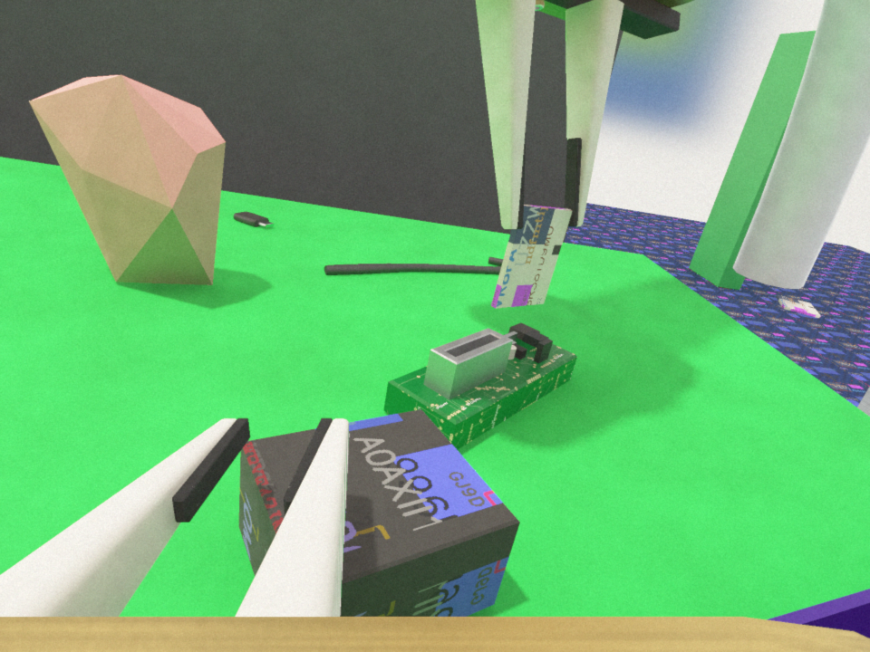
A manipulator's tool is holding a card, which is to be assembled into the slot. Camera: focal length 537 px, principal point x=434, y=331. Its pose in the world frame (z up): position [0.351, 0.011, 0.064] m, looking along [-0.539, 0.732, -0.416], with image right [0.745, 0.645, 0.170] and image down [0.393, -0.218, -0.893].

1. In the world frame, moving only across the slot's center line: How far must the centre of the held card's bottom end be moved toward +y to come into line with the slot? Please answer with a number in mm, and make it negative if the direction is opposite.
-2.3

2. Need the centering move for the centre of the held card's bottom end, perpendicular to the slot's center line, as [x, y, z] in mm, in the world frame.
[-11.7, -2.3, 0.0]

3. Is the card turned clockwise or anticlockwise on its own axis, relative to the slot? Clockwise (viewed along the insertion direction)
Clockwise

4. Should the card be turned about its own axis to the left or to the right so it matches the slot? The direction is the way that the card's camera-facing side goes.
Right

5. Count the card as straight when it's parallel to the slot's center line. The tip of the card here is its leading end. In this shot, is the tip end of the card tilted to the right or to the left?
It's tilted to the left.

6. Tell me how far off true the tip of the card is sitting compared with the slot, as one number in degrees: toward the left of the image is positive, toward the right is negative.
2°

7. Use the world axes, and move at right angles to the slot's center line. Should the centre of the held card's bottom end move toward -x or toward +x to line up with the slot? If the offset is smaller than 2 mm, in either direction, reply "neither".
-x

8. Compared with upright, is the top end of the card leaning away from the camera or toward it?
away

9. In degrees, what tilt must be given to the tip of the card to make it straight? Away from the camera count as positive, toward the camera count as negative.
+3°

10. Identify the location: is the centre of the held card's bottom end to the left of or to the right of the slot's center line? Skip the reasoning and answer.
Right

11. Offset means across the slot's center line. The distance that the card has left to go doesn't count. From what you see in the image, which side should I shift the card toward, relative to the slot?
The left

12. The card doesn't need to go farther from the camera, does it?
Yes, it does.

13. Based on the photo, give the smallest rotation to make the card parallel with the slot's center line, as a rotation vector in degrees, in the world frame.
[4, 0, 0]

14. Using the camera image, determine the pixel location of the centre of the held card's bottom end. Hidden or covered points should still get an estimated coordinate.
x=518, y=305

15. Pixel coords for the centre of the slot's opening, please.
x=473, y=343

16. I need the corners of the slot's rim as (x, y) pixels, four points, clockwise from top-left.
x=444, y=350, x=490, y=333, x=500, y=337, x=455, y=356

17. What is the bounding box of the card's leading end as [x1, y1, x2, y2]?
[490, 301, 543, 308]

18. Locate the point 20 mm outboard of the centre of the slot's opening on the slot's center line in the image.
x=486, y=290

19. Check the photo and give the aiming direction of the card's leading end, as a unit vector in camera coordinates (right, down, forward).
[-0.21, 0.91, 0.37]

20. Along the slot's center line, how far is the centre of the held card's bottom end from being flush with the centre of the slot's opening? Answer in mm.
18.9 mm

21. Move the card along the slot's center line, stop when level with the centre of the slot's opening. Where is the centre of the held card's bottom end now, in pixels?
x=505, y=356
